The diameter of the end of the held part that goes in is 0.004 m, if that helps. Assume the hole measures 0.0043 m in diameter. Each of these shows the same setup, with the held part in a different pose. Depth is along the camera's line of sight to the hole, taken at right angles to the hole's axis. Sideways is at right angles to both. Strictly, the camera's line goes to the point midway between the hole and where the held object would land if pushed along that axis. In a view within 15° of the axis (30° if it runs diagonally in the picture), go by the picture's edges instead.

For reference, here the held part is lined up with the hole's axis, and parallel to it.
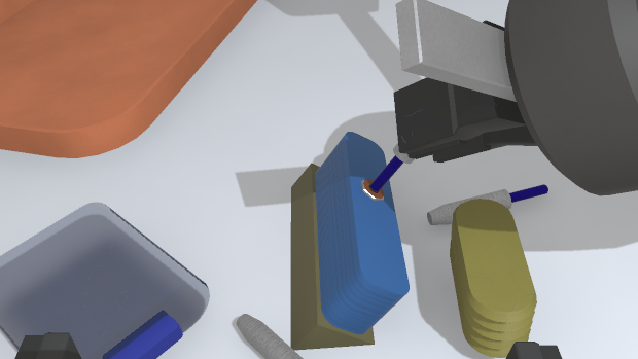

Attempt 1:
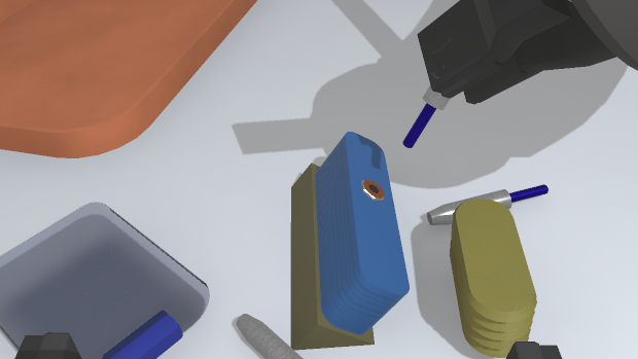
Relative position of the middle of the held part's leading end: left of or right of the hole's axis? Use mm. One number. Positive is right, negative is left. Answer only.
-1.0
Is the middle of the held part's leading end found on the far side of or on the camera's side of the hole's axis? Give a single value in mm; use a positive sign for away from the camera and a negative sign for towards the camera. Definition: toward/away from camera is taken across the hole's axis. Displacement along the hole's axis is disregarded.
+0.5
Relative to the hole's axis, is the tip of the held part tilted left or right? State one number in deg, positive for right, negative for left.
+8
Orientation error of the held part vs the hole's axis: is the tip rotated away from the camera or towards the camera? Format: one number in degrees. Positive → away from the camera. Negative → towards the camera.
-6
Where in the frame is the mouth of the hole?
(373, 188)
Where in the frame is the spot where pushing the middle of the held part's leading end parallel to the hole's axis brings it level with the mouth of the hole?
(372, 186)

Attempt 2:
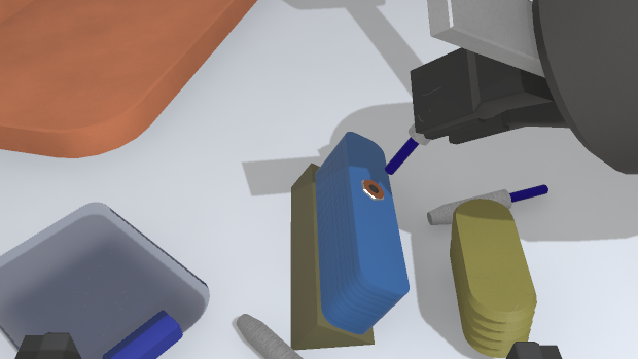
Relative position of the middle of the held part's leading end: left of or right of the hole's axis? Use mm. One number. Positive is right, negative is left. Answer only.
-0.1
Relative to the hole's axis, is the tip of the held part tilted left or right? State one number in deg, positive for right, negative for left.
0
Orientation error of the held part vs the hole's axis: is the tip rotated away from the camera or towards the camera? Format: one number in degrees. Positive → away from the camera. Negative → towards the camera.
0
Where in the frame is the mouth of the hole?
(373, 188)
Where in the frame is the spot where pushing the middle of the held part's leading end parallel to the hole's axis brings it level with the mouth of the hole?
(373, 188)

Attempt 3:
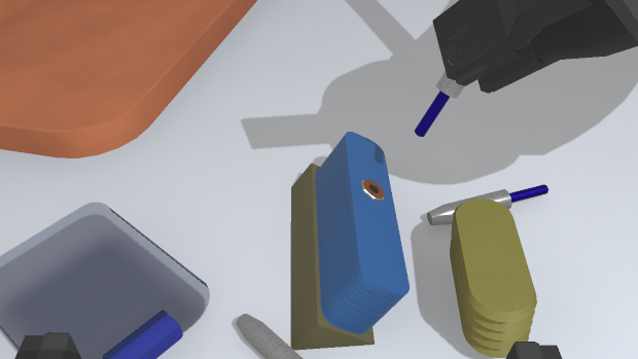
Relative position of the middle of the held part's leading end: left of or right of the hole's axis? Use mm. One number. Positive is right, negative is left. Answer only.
-0.5
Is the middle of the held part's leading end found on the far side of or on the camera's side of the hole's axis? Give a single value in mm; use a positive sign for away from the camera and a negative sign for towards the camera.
+1.0
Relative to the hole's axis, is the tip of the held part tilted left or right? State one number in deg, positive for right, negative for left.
+7
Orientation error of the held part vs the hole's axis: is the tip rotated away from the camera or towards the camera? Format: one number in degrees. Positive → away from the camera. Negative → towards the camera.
-6
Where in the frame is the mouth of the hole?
(373, 188)
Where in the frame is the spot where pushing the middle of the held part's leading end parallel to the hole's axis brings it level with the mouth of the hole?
(373, 187)

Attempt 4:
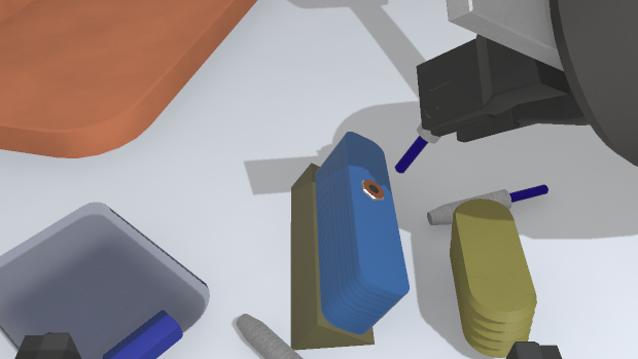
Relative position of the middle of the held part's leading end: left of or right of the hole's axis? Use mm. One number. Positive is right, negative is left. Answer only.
+2.4
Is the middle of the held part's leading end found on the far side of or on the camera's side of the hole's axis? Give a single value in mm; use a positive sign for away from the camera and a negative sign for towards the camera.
-1.2
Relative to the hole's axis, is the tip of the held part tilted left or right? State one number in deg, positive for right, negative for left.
+2
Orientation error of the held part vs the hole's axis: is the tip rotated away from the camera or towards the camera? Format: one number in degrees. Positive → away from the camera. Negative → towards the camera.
+3
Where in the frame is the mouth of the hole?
(373, 188)
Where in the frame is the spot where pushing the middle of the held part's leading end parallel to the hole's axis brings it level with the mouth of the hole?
(377, 194)

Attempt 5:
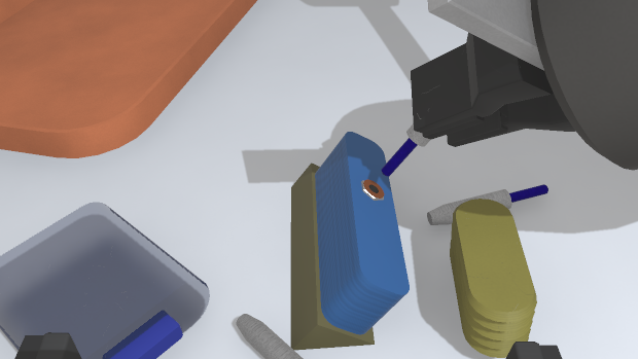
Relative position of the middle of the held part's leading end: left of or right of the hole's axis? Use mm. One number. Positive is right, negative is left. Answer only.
-0.7
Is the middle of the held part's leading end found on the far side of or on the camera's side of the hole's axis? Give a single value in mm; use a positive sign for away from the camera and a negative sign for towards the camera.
-1.4
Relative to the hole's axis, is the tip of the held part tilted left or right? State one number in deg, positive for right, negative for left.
-1
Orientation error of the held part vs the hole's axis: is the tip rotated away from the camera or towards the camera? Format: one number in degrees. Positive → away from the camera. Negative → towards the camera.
-3
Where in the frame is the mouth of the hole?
(373, 188)
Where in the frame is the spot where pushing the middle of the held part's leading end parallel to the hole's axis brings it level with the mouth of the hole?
(371, 189)

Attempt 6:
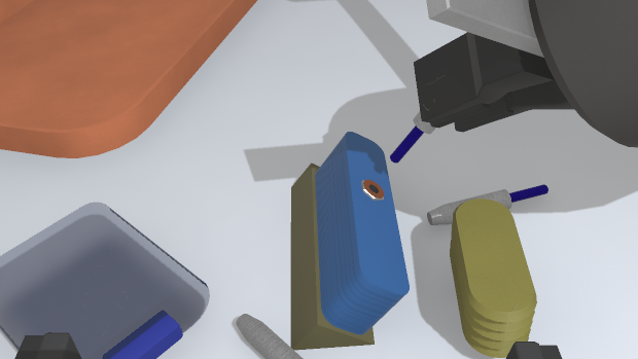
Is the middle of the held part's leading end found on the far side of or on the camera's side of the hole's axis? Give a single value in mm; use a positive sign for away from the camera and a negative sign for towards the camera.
+6.8
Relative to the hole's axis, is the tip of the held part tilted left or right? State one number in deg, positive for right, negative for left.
0
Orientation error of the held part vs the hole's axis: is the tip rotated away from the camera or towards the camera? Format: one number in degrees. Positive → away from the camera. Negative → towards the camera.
0
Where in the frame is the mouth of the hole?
(373, 188)
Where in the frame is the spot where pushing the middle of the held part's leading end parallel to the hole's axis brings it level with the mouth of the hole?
(376, 179)

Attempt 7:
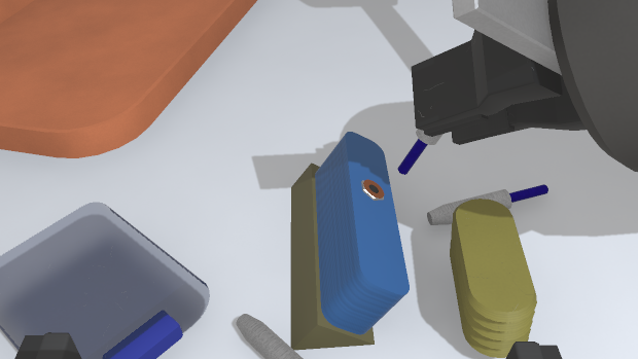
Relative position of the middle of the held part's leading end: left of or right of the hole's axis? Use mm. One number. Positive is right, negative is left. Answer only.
+3.6
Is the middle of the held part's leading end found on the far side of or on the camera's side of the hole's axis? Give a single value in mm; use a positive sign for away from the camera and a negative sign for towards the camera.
+4.5
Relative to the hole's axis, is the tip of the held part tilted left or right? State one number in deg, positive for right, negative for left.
+5
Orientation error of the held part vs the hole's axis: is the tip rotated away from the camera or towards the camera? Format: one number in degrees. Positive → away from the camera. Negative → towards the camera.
+7
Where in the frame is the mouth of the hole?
(373, 188)
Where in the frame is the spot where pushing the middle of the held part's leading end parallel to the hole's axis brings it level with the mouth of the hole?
(385, 190)
